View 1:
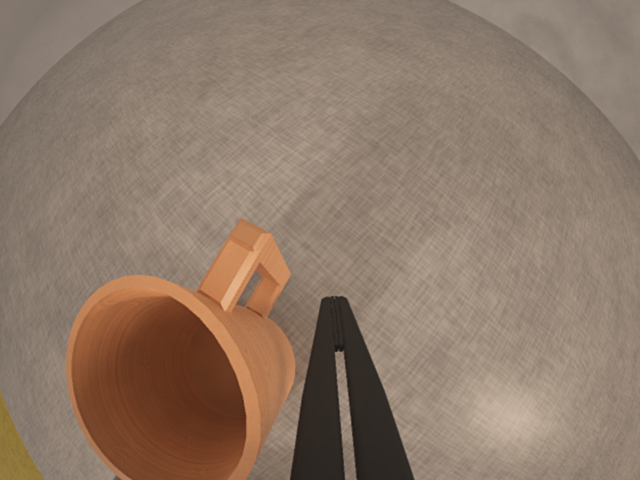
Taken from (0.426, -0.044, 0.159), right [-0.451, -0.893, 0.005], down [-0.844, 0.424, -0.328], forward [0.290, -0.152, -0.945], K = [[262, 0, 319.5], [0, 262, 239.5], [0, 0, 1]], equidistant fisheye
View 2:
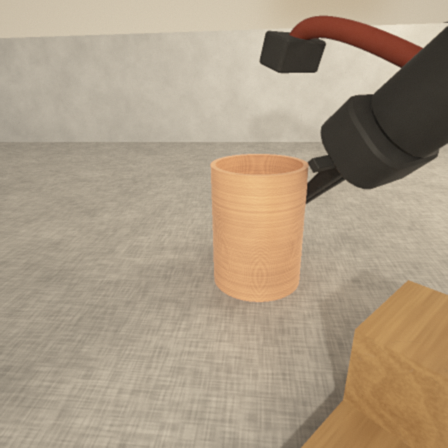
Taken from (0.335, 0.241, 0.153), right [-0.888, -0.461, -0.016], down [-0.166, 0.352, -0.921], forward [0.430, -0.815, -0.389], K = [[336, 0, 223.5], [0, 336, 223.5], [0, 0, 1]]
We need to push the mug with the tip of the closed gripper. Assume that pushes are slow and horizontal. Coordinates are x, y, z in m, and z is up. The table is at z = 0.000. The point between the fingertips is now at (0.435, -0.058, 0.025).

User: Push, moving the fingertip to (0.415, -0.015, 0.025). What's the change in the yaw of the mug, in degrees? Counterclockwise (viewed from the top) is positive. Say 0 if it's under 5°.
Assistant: -30

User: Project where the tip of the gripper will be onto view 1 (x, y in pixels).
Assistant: (277, 371)

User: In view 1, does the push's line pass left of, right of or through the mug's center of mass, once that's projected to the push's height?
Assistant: Right of it

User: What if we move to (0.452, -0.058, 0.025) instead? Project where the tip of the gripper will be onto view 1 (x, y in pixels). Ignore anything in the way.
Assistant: (319, 271)

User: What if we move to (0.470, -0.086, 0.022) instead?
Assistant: (350, 223)

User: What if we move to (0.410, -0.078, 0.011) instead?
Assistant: (384, 324)
